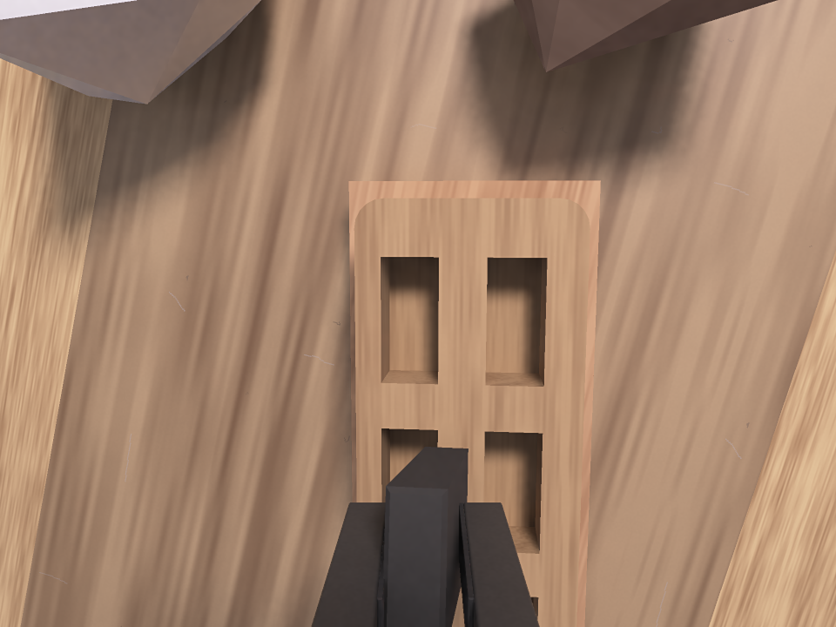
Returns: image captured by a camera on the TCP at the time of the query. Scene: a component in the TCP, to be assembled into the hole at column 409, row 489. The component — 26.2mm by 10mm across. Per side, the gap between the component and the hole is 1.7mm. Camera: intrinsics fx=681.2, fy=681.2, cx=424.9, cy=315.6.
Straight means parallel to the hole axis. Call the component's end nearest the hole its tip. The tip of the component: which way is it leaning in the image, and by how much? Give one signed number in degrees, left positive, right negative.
-4°

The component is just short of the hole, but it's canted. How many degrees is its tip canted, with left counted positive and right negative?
-4°

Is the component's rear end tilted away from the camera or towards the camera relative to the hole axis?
towards

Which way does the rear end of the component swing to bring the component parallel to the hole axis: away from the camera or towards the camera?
away

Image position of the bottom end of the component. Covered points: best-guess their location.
[445, 504]

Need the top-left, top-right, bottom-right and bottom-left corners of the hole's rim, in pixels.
[381, 428], [437, 430], [437, 549], [381, 546]

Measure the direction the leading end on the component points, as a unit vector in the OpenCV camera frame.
[0.13, 0.06, 0.99]

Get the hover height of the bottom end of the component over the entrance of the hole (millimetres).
3.9

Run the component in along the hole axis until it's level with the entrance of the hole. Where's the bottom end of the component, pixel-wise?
[446, 497]
